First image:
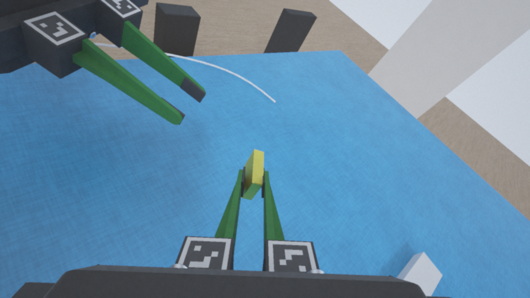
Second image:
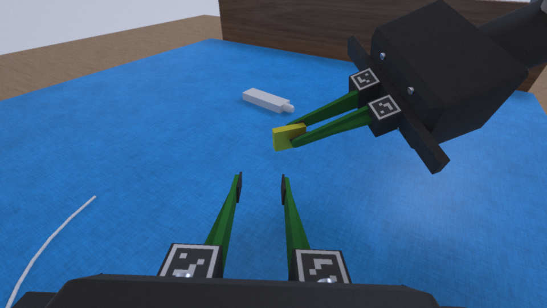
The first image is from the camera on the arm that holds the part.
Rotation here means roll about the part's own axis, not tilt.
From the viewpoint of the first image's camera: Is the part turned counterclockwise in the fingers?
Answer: No
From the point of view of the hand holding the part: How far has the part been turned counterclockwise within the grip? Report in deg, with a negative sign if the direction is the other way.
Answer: -19.6
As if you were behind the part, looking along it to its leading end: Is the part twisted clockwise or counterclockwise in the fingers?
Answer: Clockwise
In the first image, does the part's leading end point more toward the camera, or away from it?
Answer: Away
